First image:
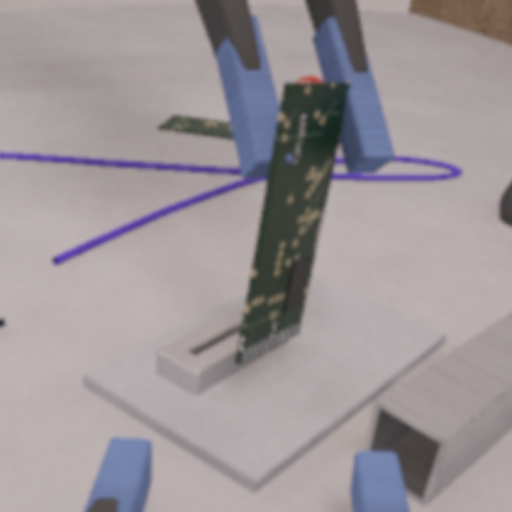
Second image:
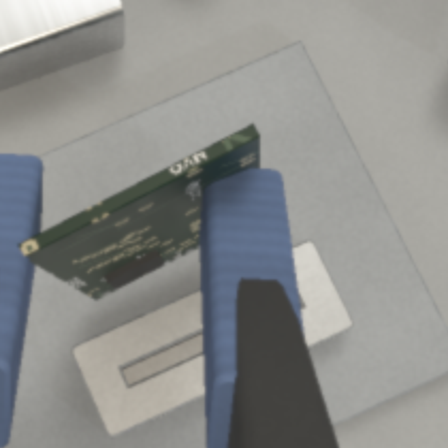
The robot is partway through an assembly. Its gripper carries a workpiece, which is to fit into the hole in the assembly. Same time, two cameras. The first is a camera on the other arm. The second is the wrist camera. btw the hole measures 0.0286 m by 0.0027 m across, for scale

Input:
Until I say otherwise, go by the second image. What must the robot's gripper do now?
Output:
Tilt the workpiece's rear end 5 degrees to the right and 2 degrees toward the top of the picture, pivoting on its tip. Turn it 2 degrees clockwise, as seen from its rear end. Shift the workpiece 5.4 mm to the right and 12.2 mm toward the bottom of the picture. Then guide it straight in.
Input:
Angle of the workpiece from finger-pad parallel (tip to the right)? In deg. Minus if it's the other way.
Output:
6
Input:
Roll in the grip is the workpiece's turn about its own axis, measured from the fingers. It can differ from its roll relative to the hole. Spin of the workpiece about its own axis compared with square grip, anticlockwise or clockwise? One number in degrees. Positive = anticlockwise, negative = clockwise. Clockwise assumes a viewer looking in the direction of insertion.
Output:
30
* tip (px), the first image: (268, 348)
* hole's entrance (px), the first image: (228, 333)
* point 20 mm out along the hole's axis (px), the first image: (234, 265)
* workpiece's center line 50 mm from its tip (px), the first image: (305, 160)
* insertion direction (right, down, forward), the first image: [-0.08, 0.80, 0.60]
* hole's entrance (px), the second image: (212, 337)
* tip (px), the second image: (174, 254)
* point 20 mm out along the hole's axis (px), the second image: (221, 325)
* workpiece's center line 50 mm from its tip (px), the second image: (151, 213)
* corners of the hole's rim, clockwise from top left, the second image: (121, 368), (294, 289), (302, 306), (128, 384)
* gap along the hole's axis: 1.5 mm
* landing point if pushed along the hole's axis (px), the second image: (174, 256)
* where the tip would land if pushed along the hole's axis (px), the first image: (267, 353)
